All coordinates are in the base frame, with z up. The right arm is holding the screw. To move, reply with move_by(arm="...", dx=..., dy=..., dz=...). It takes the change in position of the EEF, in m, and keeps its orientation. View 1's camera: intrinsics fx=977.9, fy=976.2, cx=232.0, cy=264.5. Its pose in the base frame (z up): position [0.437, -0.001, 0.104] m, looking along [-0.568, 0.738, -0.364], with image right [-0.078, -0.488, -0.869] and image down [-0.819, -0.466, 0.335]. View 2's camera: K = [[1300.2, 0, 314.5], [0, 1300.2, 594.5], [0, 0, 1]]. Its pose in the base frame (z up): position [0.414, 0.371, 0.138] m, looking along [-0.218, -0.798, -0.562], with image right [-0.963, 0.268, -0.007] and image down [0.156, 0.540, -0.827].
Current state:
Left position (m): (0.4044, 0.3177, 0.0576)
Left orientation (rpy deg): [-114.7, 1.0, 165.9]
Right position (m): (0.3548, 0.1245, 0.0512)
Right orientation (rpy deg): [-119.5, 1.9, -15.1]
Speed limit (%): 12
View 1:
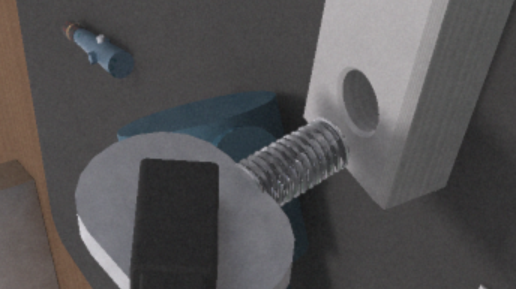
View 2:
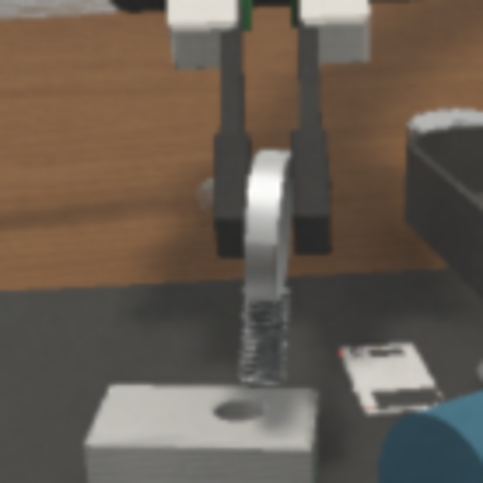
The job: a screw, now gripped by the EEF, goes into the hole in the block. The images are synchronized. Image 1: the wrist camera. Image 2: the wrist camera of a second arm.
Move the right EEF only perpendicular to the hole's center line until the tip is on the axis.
move_by(arm="right", dx=0.0055, dy=0.0008, dz=0.0000)
